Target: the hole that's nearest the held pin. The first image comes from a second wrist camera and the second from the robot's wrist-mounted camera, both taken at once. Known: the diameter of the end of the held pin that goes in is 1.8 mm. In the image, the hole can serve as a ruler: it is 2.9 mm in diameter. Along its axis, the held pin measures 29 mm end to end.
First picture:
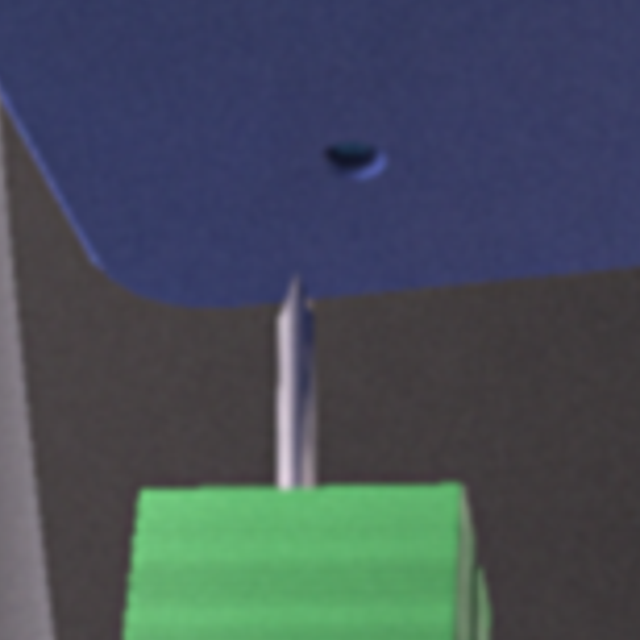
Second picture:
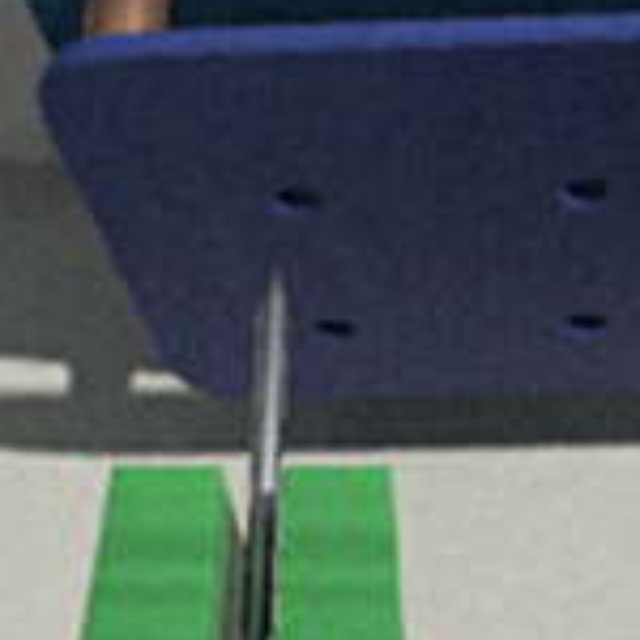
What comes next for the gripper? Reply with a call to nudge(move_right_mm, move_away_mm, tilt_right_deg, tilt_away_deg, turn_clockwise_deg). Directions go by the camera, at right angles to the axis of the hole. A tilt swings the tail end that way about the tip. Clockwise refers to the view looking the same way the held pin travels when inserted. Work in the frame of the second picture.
nudge(1.2, 3.0, 0, 0, 0)
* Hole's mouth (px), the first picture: [352, 160]
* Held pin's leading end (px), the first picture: [297, 276]
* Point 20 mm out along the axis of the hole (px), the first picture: [352, 479]
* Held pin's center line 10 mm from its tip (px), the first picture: [296, 437]
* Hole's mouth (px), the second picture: [297, 202]
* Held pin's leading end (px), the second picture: [275, 267]
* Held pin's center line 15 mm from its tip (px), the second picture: [264, 480]
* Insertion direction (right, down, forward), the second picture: [0.00, -0.91, 0.42]
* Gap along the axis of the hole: 6.9 mm
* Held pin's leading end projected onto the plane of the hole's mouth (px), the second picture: [280, 177]
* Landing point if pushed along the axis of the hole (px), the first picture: [299, 173]
